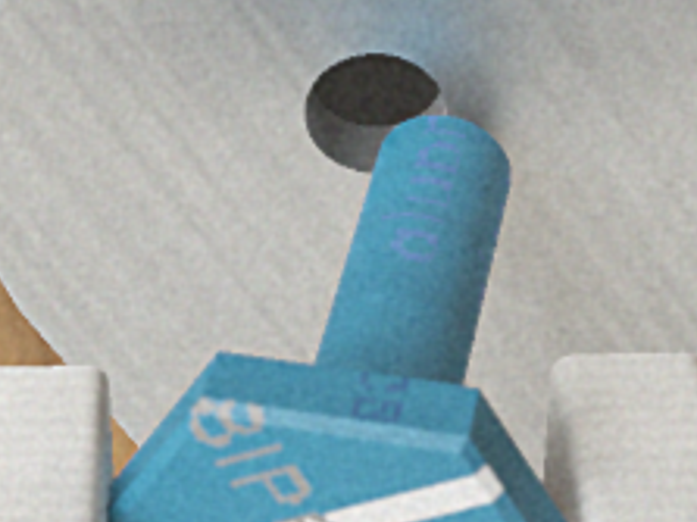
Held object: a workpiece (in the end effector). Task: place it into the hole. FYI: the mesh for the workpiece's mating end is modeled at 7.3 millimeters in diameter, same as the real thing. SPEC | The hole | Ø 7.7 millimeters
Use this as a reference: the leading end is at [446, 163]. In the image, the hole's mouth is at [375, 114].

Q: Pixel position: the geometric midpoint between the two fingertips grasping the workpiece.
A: [329, 428]

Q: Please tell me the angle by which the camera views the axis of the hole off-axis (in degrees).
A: 32

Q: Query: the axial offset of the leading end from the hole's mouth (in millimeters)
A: 2

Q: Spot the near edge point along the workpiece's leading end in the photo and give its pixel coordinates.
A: [446, 117]

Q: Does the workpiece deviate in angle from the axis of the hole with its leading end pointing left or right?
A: Right

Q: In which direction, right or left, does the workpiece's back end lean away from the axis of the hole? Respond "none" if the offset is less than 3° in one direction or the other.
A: Left

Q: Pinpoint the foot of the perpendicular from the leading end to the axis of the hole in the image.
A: [374, 134]

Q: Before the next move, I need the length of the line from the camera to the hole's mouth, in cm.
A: 13.5 cm

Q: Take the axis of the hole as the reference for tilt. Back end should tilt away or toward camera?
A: toward

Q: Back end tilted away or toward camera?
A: away

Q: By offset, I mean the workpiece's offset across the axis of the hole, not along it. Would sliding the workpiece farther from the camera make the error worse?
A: Yes

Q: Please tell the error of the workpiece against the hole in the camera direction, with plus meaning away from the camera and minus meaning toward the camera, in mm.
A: +2 mm
